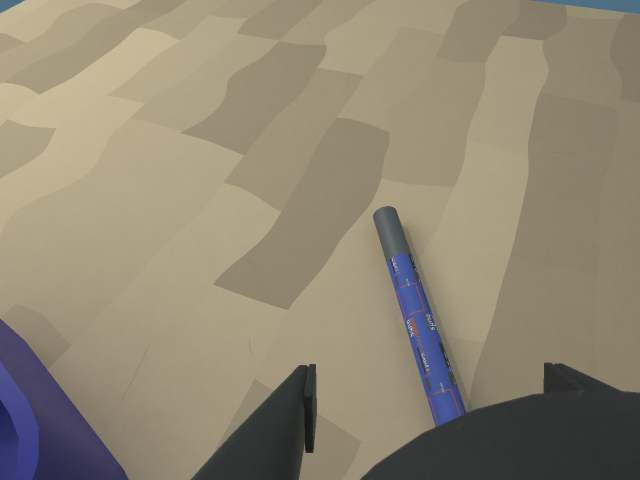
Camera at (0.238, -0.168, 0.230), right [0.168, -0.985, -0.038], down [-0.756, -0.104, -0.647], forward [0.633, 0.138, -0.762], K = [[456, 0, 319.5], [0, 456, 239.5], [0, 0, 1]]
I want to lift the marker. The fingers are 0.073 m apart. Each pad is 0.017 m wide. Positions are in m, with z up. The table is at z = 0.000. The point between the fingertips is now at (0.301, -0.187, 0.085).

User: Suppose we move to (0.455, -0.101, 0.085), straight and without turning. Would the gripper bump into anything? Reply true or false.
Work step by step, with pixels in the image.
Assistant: Path of the gripper's tip: (428, 388) to (276, 103)
Height above the table: 0.085 m to 0.085 m
Nothing is in the way.
Answer: false

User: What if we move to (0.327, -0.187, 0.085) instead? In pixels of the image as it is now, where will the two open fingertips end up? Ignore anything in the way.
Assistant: (328, 321) and (532, 319)

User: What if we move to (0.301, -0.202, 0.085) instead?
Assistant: (361, 395) and (592, 394)

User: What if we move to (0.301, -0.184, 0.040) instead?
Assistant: (313, 432) and (496, 431)

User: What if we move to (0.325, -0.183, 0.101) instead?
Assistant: (313, 298) and (534, 296)

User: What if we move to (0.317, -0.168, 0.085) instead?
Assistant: (270, 338) and (477, 336)

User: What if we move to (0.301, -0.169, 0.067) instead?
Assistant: (269, 400) and (472, 399)

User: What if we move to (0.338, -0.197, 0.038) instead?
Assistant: (356, 356) and (519, 354)

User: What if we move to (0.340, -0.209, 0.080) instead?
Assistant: (388, 305) and (583, 303)
